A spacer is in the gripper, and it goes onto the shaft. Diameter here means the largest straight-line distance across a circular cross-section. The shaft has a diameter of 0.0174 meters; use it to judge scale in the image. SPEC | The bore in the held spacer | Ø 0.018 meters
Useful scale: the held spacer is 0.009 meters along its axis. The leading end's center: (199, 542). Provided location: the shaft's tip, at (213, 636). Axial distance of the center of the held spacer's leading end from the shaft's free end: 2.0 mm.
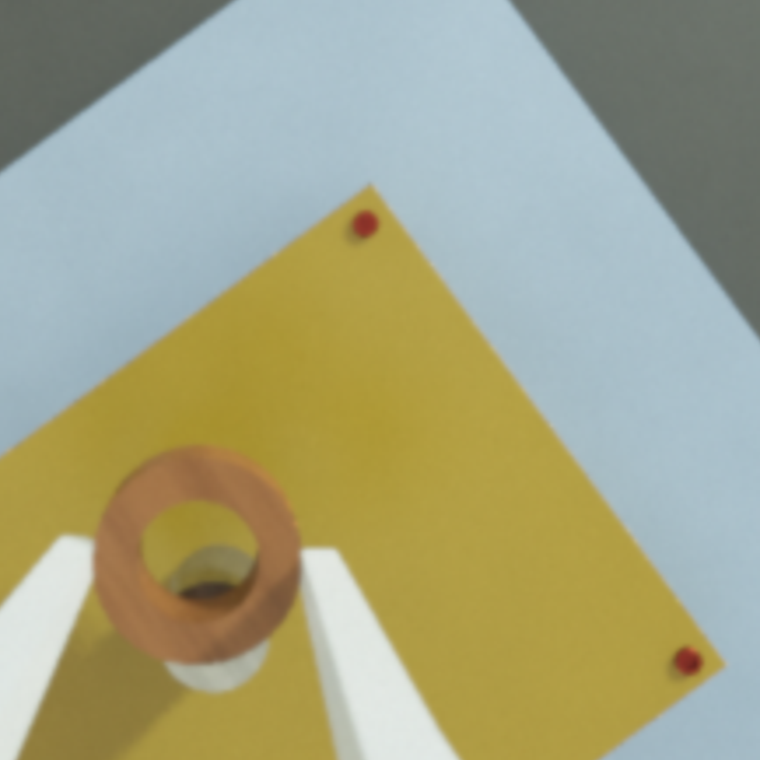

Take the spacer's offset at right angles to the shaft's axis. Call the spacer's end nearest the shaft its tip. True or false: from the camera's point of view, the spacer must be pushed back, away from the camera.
True
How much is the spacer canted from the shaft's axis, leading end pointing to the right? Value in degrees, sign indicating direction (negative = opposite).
-2
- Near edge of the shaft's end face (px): (223, 581)
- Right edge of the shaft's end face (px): (267, 645)
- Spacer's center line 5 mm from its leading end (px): (198, 552)
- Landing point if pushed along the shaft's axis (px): (200, 539)
